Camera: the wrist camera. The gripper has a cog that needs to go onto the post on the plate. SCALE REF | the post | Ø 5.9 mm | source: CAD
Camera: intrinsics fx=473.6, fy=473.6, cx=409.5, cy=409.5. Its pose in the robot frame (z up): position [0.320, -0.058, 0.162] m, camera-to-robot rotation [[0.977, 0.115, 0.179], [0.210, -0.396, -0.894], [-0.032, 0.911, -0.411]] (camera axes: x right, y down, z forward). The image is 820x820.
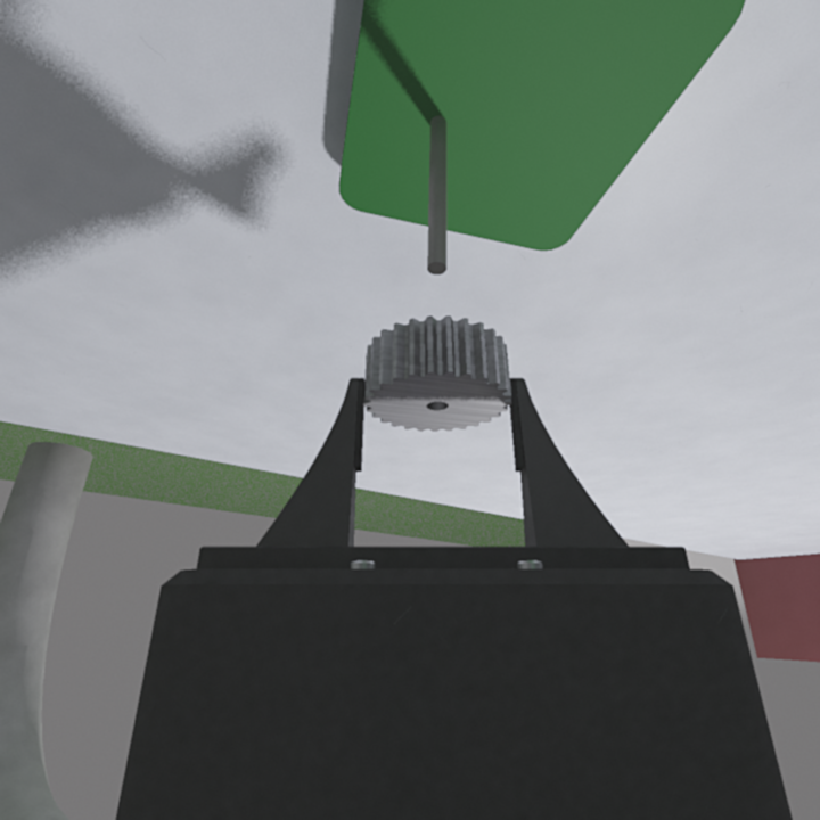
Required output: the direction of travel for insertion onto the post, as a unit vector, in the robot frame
[0.00, 0.00, -1.00]
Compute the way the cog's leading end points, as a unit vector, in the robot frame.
[-0.04, 0.01, -1.00]
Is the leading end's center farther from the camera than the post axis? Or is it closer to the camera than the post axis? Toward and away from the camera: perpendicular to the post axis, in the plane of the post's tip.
Farther
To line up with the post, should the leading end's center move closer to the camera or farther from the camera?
Closer
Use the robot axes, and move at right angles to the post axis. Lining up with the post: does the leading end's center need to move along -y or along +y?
+y
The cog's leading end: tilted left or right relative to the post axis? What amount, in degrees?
Left, 2°
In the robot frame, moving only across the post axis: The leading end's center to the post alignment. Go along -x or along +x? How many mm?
-x, 1.3 mm
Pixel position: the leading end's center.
(436, 355)
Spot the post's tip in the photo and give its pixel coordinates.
(437, 268)
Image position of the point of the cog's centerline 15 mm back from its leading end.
(437, 404)
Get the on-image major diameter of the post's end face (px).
20 px
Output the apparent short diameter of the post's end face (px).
13 px
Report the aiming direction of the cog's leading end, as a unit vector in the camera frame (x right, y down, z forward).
[0.00, -0.92, 0.39]
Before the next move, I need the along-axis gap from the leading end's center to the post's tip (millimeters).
27.1 mm
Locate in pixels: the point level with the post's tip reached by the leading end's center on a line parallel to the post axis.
(436, 279)
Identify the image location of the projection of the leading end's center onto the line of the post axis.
(436, 346)
